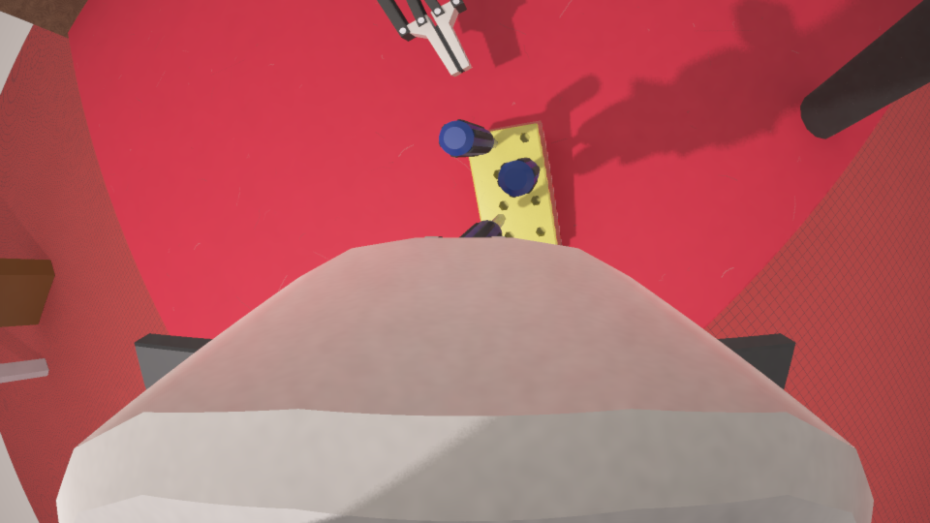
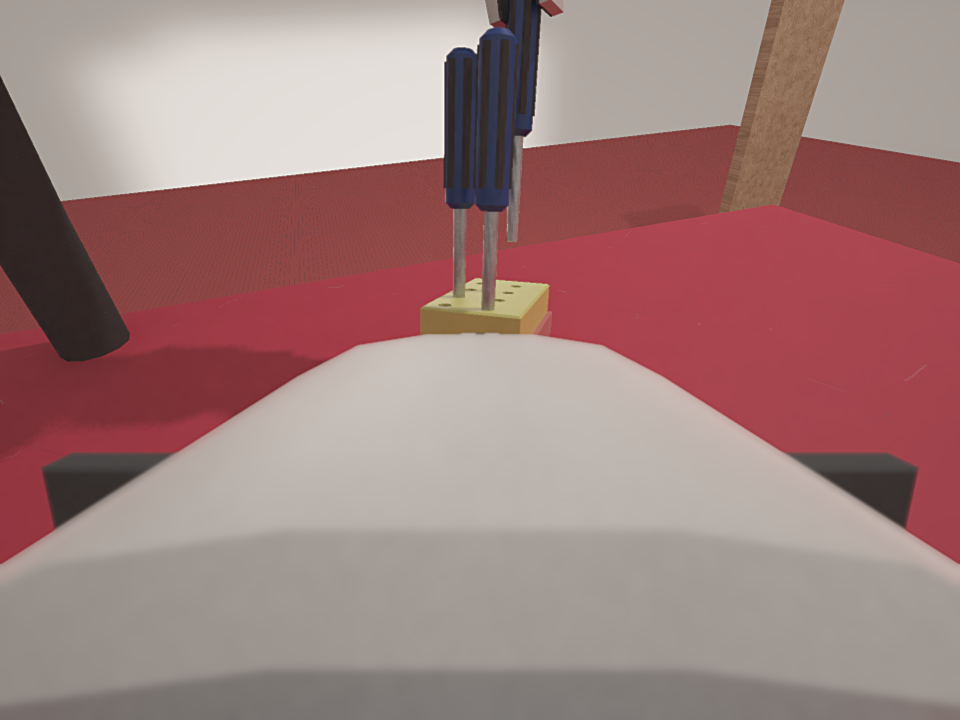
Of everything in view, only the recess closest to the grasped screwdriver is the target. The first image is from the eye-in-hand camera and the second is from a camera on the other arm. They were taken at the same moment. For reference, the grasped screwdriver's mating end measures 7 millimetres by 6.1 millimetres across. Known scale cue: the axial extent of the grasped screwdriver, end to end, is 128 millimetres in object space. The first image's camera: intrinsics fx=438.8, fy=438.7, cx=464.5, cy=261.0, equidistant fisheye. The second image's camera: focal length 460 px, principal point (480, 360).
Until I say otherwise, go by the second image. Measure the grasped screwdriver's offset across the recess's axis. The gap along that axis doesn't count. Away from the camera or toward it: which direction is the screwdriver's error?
Away from the camera.

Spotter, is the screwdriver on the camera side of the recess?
No
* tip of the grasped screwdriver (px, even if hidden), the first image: (500, 218)
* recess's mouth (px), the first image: (503, 205)
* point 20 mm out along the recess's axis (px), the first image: (500, 209)
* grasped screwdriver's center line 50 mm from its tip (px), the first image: (489, 232)
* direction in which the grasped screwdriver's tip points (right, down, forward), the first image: [0.20, -0.24, 0.95]
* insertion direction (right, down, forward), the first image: [0.20, -0.24, 0.95]
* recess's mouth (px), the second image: (508, 292)
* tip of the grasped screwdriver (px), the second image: (511, 241)
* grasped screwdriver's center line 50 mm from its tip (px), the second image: (516, 147)
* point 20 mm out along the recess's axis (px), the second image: (509, 258)
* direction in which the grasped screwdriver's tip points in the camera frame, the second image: [-0.03, 0.94, 0.34]
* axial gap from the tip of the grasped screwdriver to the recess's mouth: 29 mm
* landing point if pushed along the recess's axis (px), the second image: (508, 291)
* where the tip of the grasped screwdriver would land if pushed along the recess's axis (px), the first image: (505, 212)
